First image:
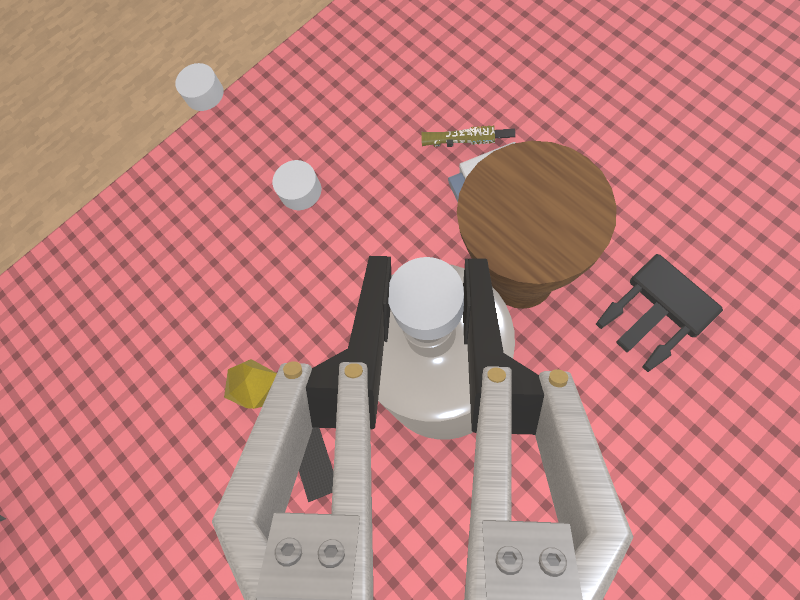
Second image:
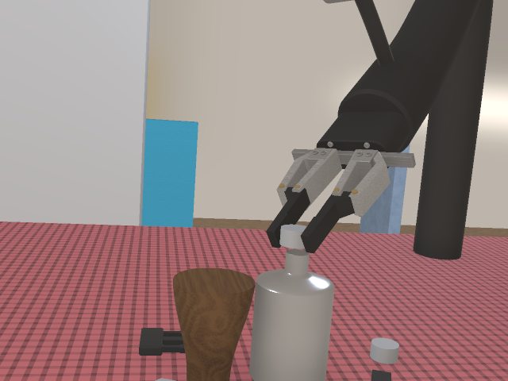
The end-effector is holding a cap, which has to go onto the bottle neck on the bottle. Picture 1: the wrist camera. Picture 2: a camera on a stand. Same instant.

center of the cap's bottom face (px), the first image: (428, 305)
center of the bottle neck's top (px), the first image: (427, 321)
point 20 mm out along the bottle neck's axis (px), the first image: (422, 303)
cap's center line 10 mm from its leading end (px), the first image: (426, 295)
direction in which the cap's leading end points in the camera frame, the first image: [0.09, 0.31, 0.95]
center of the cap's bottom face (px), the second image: (295, 245)
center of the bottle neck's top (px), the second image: (297, 252)
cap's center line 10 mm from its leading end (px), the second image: (296, 231)
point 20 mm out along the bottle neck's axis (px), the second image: (300, 226)
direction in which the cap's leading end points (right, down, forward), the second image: [-0.06, 0.98, 0.16]
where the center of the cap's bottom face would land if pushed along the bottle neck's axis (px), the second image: (294, 253)
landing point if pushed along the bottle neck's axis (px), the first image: (429, 310)
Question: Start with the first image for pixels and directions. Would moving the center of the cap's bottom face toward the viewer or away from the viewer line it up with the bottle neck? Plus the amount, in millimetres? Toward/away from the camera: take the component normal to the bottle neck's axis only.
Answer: 3.4 mm toward
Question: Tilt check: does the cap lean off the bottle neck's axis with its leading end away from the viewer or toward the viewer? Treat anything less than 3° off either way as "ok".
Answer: ok
